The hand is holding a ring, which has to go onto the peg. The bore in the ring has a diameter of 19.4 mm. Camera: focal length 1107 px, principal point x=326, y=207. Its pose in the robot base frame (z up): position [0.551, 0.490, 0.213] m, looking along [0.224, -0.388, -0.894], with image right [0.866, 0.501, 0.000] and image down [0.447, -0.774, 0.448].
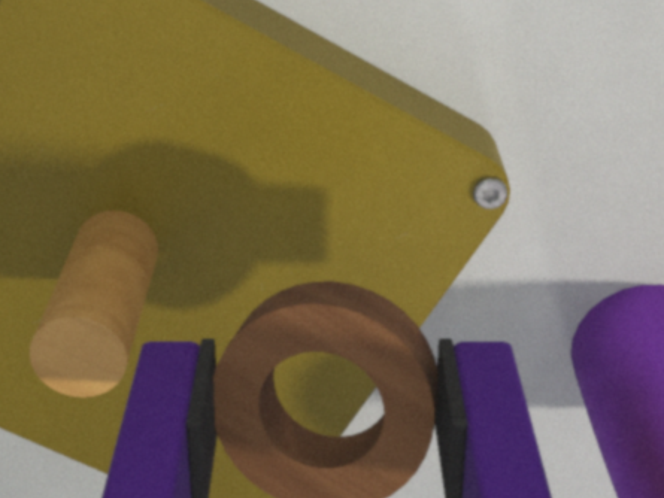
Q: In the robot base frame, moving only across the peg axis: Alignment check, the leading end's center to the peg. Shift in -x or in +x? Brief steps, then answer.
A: Move right ≈ -41.8 mm, along [0.95, 0.33, 0.00]
Move away from the camera ≈ 9.1 mm, along [0.33, -0.95, 0.00]
x: -41.8 × 0.95 + 9.1 × 0.33 = -36.7 mm
Final answer: -x
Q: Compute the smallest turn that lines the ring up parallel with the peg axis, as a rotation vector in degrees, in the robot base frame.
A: [4, 14, 0]
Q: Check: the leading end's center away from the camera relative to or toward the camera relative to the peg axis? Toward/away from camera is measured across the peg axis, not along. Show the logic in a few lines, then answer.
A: Leading end at x=332, y=381, peg at x=78, y=357
Gap along the axis ≈ 8.3 mm
Pushed straight on, it lands at x=332, y=352
Its miss has a component of 45.1 px toward the camera
Scale that way ≈ 4.94 px/mm
Offset = 45.1 / 4.94 = 9.1 mm
Final answer: Toward
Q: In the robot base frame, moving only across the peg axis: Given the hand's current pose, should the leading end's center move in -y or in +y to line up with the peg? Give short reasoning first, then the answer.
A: Move right ≈ -41.8 mm, along [0.95, 0.33, 0.00]
Move away from the camera ≈ 9.1 mm, along [0.33, -0.95, 0.00]
y: -41.8 × 0.33 + 9.1 × -0.95 = -22.4 mm
Final answer: -y
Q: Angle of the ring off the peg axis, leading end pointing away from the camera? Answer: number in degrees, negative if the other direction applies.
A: +9
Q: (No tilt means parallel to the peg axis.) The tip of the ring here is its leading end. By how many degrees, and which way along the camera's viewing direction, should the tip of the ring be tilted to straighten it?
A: 9° toward the camera
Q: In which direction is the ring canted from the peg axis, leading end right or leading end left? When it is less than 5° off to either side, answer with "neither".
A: Right
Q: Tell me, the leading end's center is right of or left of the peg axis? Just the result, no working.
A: Right
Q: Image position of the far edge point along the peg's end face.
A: x=73, y=396
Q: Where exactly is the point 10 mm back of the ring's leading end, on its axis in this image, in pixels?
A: x=321, y=409
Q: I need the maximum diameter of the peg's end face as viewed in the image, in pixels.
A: 98 px
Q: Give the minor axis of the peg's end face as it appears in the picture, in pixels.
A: 79 px
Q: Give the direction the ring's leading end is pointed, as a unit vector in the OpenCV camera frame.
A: [0.18, -0.27, 0.95]
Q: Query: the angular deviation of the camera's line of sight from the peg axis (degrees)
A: 36°
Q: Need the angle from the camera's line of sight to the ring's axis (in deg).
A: 27°
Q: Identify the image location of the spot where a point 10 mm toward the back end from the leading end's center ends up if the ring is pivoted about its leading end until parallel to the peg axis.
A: x=332, y=420
